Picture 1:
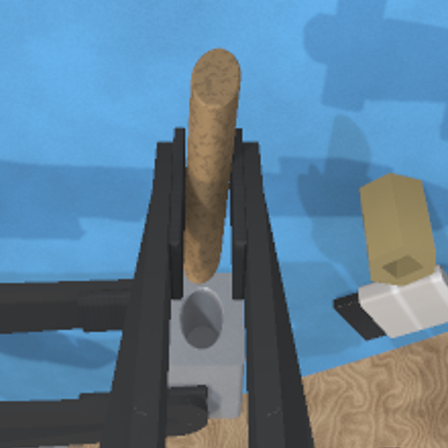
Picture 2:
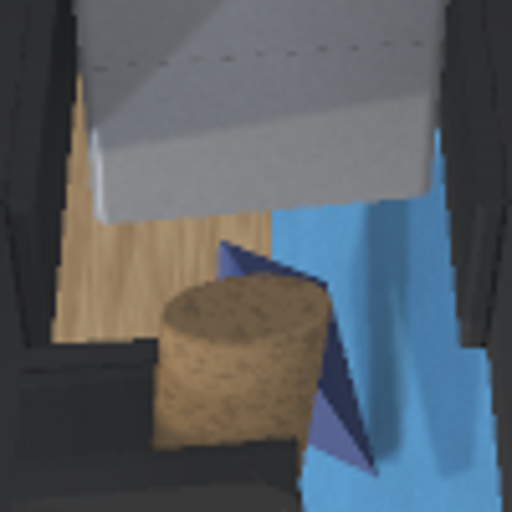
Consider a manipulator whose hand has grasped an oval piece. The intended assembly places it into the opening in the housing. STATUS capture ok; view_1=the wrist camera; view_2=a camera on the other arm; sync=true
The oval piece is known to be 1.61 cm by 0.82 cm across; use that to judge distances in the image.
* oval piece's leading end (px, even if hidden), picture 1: [201, 254]
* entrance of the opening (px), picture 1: [202, 317]
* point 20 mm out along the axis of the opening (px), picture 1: [201, 260]
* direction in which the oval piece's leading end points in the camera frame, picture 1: [-0.05, 0.66, 0.75]
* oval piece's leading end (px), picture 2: [247, 307]
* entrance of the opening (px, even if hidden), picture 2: [251, 127]
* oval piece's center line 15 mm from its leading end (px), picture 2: [235, 402]
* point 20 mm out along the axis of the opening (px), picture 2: [252, 288]
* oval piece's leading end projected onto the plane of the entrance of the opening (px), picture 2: [245, 128]
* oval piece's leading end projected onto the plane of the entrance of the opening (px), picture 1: [202, 318]
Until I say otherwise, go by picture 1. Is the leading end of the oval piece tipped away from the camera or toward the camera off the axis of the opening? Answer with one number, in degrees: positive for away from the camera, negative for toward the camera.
+5
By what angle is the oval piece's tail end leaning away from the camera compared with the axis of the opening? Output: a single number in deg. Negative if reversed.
-5
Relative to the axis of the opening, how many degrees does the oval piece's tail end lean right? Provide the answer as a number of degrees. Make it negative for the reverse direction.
+3
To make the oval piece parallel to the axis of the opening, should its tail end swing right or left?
left
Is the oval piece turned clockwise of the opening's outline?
Yes.
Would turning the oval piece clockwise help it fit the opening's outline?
No.
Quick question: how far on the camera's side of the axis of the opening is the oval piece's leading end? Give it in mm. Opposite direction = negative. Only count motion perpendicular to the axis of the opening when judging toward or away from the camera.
0
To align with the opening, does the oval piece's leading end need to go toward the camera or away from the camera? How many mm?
0 mm
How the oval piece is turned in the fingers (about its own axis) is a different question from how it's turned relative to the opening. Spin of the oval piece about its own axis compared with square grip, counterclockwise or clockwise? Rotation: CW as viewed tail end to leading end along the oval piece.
clockwise
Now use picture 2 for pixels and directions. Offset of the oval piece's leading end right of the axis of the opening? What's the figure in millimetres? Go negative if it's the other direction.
0
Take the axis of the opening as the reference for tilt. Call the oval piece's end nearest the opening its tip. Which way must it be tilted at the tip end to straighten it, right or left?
left
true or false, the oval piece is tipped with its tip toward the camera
true
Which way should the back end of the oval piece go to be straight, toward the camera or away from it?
Toward the camera, by 3°.
